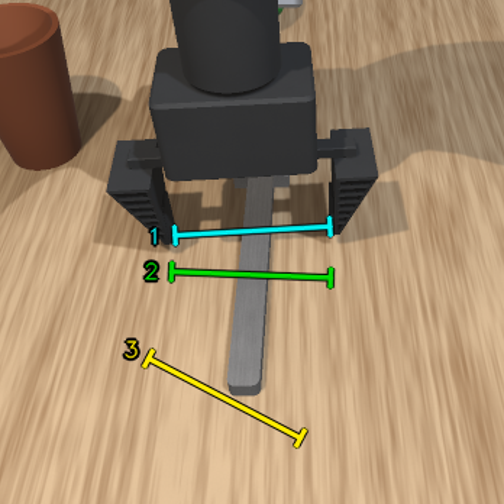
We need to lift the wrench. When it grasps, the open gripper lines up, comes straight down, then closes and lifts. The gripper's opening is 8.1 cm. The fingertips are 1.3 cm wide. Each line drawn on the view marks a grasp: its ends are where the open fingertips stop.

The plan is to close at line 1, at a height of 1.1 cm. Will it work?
No
